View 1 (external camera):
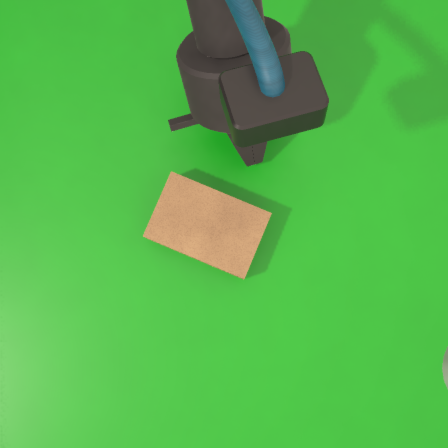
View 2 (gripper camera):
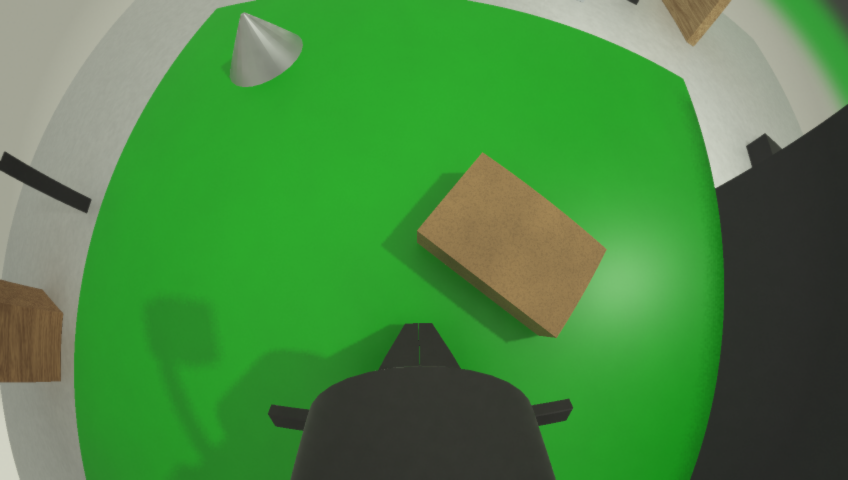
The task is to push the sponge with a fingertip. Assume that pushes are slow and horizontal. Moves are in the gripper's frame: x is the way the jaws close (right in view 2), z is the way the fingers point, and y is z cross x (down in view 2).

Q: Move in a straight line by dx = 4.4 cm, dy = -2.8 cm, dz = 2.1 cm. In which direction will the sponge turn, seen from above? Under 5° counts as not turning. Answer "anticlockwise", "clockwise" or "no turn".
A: no turn

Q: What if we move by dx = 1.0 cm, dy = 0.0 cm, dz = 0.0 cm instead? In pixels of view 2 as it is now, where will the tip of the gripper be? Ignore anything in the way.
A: (437, 326)

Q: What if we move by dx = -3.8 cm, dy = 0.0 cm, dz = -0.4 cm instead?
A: (347, 330)
